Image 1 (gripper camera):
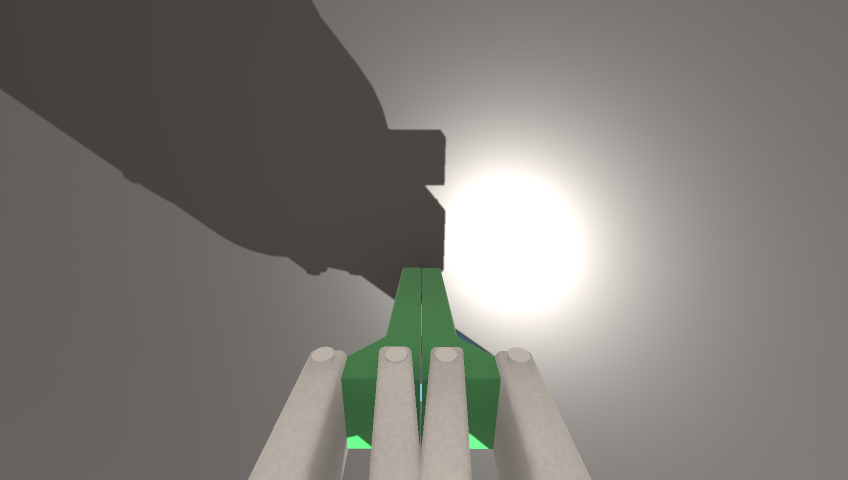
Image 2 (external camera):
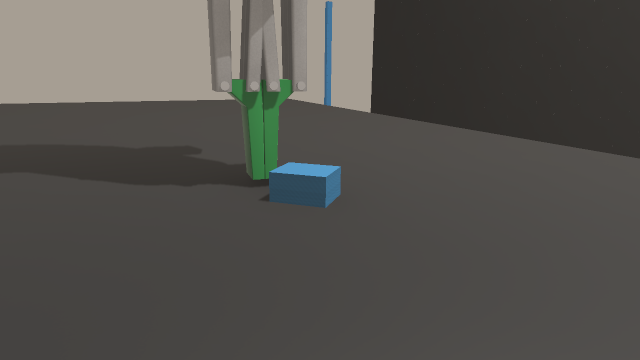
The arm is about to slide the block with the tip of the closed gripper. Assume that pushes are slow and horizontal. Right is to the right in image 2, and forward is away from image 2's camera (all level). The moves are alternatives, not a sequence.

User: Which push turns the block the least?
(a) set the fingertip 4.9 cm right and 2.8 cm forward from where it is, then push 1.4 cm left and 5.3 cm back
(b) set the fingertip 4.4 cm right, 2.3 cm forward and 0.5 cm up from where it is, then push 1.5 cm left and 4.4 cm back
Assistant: (b)
